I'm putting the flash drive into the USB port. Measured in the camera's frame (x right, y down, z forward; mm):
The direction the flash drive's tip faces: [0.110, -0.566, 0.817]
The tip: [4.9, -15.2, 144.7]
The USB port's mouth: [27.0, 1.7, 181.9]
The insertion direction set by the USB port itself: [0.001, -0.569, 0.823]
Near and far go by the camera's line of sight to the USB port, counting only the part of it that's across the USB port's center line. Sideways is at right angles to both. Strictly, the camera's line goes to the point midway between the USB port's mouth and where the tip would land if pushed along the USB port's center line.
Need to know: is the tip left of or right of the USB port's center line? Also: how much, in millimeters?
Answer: left, 15 mm

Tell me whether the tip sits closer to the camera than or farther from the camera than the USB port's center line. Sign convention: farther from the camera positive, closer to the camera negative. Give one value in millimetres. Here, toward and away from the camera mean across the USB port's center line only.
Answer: -38

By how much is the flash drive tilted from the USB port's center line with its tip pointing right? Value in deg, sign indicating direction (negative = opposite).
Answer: 6
